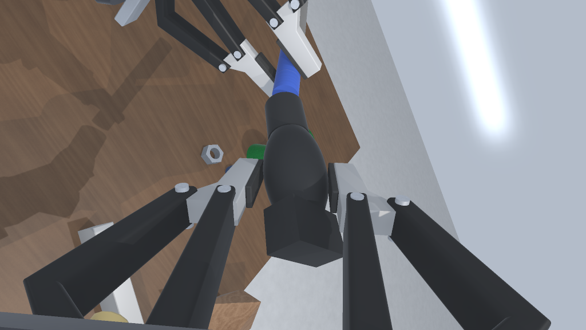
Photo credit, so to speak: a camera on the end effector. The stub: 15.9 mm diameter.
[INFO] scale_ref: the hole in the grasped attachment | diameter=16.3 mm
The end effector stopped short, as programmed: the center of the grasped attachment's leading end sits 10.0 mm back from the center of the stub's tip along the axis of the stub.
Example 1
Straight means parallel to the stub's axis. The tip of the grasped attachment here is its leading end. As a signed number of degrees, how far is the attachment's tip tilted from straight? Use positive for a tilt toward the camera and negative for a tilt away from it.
-1.8°
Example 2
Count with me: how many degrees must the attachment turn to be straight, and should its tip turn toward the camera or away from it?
1.8 degrees, toward the camera.
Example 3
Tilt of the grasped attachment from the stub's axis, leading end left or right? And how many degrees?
left, 11.8 degrees
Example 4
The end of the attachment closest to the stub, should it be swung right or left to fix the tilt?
It should be swung right.
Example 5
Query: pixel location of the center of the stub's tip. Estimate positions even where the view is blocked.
(285, 96)
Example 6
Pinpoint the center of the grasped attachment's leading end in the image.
(283, 107)
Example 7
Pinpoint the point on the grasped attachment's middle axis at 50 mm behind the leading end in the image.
(296, 178)
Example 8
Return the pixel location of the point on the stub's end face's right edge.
(298, 98)
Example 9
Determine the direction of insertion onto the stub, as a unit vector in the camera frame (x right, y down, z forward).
[0.07, -0.79, 0.60]
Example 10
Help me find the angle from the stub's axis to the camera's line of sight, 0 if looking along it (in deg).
39.0 degrees
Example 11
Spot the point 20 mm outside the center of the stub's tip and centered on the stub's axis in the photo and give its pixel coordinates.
(282, 119)
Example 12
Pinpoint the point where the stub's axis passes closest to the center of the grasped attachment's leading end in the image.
(283, 107)
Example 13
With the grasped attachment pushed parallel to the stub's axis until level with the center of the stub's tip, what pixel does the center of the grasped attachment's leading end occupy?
(285, 95)
